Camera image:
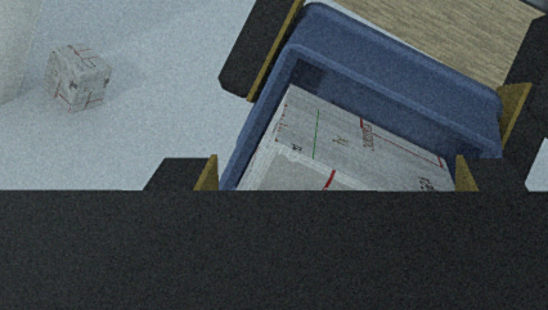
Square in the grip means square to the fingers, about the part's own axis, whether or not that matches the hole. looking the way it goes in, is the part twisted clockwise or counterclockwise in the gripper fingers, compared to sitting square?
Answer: clockwise

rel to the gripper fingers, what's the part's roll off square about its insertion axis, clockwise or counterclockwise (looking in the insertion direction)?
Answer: clockwise

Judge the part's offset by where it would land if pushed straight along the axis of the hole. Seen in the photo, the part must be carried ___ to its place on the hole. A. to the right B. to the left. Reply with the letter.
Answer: A

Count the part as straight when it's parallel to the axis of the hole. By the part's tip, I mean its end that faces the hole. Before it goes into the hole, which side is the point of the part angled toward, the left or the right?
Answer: It's angled toward the left.

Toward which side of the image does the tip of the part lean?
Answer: Left

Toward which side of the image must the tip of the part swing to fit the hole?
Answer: Right

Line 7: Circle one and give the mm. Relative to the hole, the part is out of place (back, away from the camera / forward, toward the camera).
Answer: Forward, toward the camera, 1 mm

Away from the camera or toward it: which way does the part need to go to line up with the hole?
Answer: away

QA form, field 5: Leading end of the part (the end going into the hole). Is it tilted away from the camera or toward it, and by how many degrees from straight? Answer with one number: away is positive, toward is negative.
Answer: 10.0°
